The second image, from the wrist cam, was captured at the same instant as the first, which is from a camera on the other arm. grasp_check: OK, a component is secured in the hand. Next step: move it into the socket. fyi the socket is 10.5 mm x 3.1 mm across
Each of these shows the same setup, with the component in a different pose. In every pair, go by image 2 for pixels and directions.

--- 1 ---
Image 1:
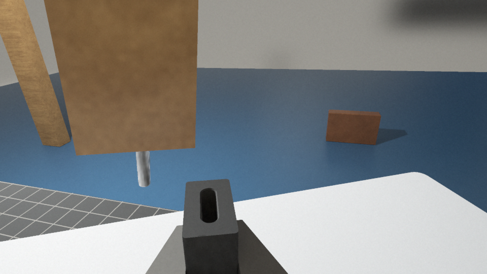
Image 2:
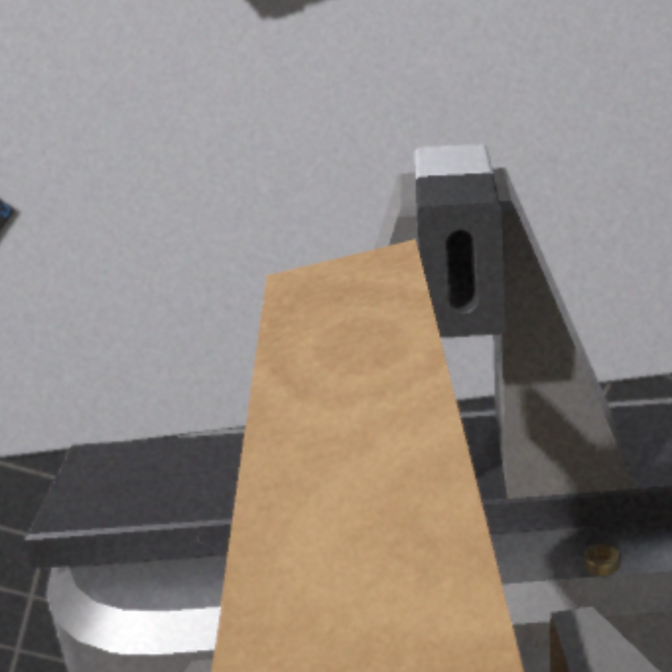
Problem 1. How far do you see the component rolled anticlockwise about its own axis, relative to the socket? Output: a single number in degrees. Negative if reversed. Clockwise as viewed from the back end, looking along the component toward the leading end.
9
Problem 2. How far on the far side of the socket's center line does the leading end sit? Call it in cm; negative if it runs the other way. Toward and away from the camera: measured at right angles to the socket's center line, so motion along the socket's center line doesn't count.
0.05
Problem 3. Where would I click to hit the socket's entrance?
[462, 272]
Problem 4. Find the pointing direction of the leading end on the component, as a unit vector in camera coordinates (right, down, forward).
[-0.16, -0.42, 0.89]

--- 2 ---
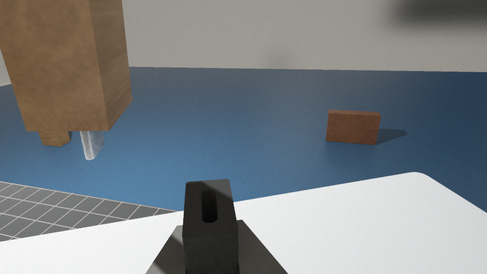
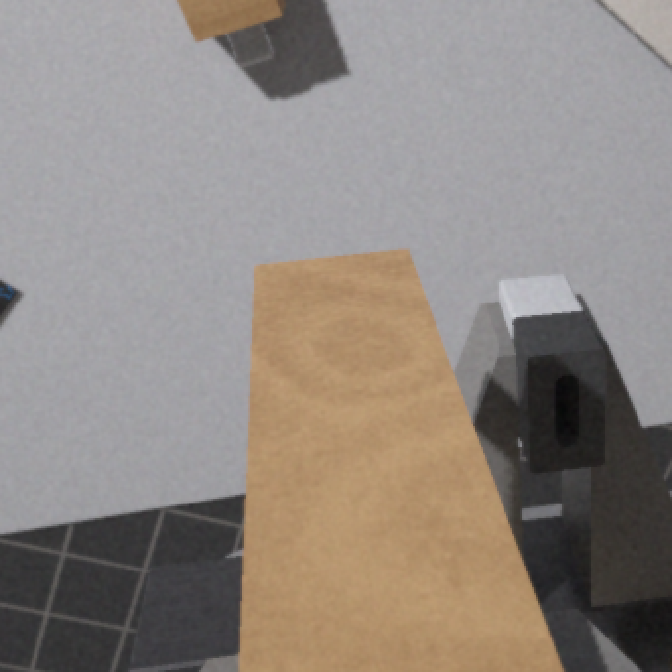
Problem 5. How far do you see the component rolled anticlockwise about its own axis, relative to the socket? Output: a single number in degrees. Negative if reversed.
0
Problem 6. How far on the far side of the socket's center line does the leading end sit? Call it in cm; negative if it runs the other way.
-2.32
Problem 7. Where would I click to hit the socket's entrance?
[567, 412]
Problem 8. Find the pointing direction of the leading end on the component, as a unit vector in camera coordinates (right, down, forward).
[-0.21, -0.42, 0.88]

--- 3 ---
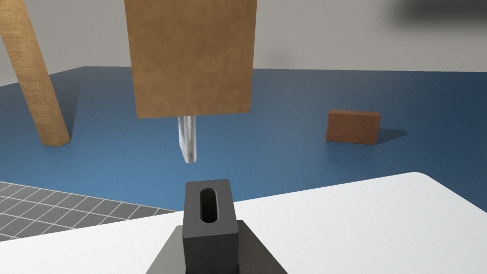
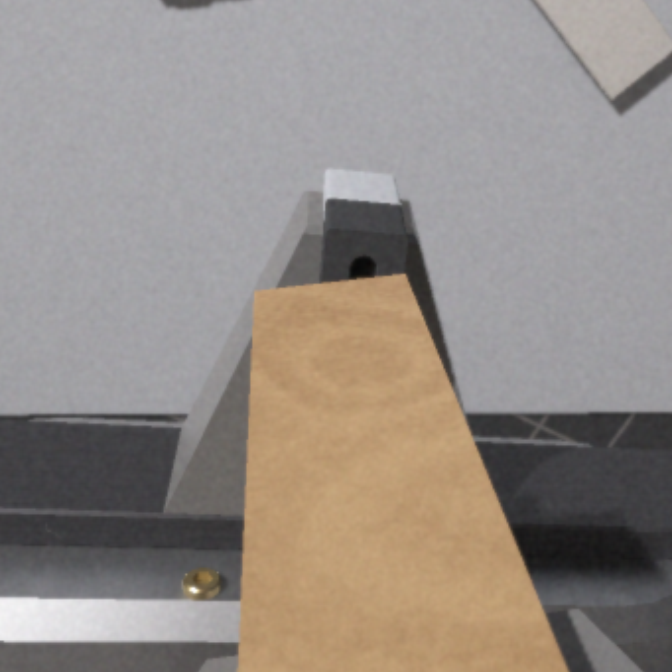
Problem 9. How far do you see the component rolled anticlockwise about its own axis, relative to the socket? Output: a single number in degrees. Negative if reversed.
11
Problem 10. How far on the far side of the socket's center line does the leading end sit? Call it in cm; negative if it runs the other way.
-0.03
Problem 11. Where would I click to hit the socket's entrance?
[360, 296]
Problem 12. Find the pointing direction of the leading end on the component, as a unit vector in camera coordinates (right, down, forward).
[-0.21, -0.36, 0.91]

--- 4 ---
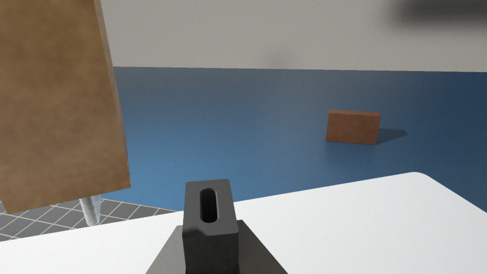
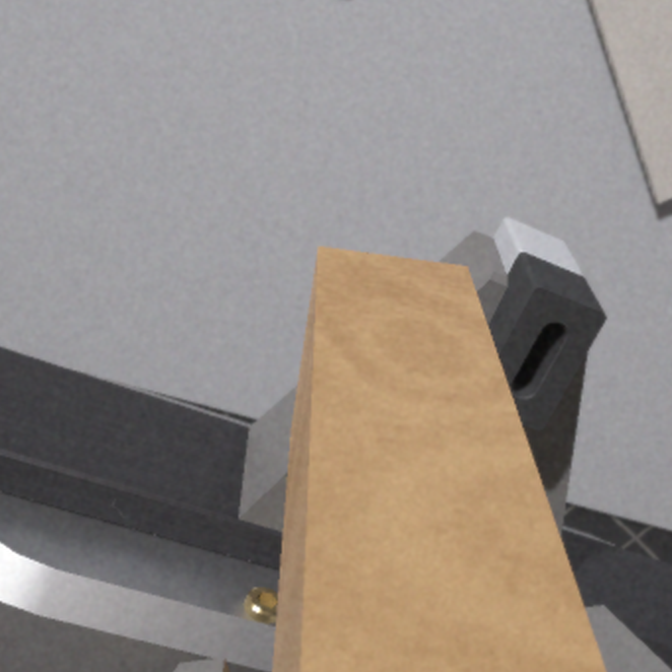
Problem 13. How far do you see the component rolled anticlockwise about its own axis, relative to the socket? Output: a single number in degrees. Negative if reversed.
15
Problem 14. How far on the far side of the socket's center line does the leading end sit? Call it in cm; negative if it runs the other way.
-1.27
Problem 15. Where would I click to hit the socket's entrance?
[539, 361]
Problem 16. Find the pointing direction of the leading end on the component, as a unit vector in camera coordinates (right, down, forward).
[-0.15, -0.42, 0.89]

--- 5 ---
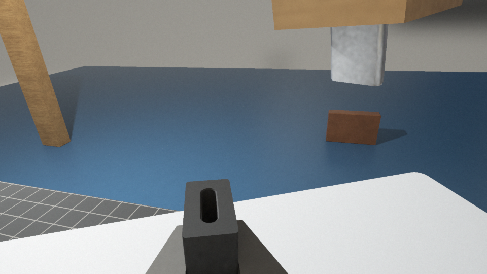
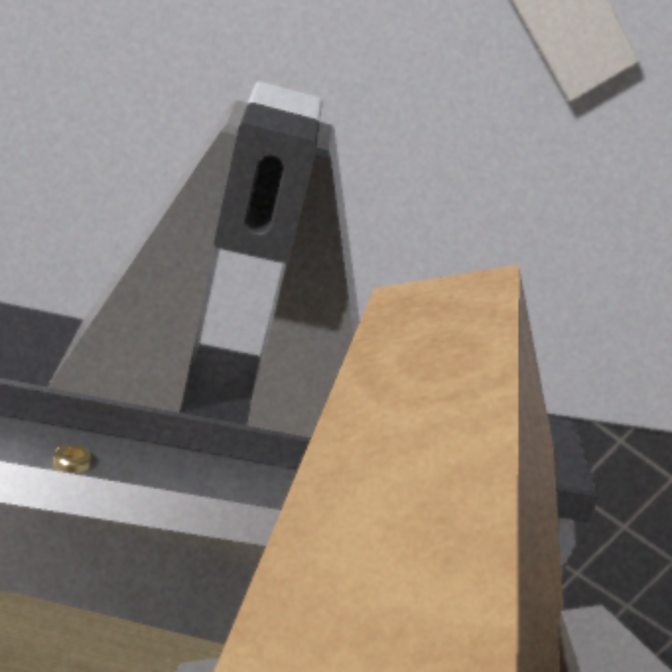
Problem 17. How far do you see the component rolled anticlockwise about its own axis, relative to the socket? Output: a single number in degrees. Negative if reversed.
28
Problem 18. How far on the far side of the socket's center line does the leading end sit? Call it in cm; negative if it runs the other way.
0.79
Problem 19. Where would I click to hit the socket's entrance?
[264, 195]
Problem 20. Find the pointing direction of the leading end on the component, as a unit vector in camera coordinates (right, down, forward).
[0.02, -0.37, 0.93]
